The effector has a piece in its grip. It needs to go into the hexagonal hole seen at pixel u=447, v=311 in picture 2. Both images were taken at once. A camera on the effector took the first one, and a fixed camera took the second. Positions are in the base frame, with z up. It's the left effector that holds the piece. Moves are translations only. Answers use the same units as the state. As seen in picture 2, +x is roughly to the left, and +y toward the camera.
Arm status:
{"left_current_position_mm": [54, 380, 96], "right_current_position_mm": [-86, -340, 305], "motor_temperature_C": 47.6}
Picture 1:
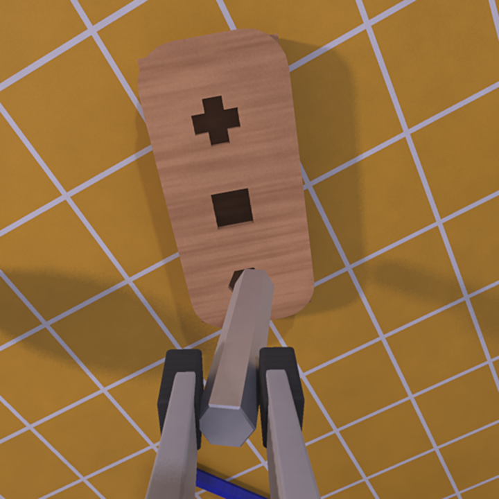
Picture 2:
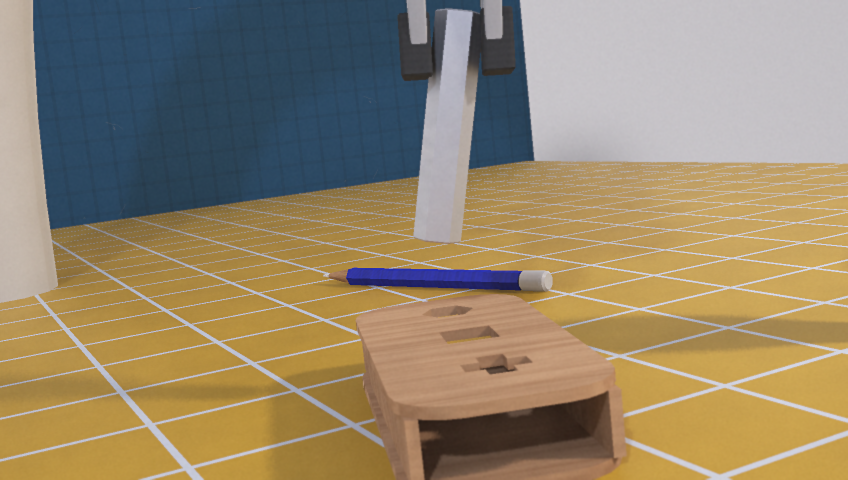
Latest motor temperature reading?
47.6 C
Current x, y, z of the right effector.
[-86, -340, 305]
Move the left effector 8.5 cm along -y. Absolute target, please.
[54, 295, 96]
